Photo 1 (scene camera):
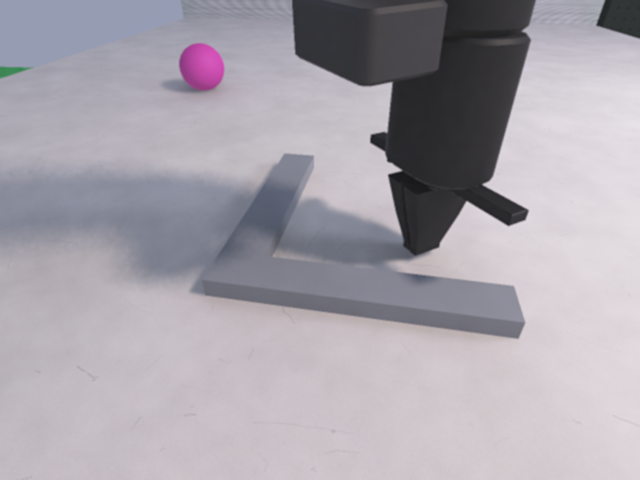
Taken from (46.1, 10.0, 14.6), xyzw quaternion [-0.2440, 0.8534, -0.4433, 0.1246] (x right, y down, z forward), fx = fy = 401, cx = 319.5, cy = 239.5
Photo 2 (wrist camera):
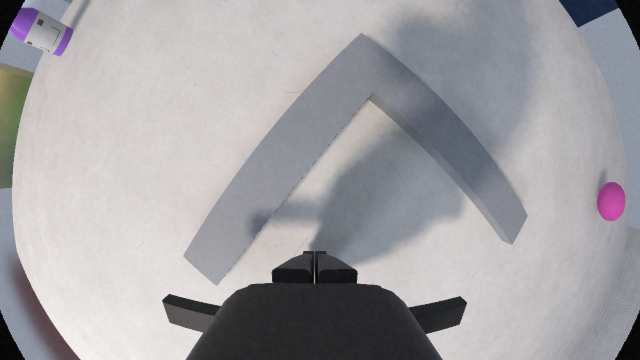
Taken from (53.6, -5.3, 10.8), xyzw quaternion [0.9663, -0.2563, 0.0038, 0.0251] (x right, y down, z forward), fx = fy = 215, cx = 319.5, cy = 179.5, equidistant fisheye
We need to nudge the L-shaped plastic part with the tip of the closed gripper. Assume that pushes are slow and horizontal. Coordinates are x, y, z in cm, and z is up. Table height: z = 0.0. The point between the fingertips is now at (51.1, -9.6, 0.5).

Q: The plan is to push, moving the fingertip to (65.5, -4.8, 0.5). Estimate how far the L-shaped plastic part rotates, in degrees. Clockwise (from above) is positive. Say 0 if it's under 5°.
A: -9

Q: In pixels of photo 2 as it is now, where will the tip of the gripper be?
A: (472, 75)

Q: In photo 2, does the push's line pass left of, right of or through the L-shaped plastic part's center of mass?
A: Right of it
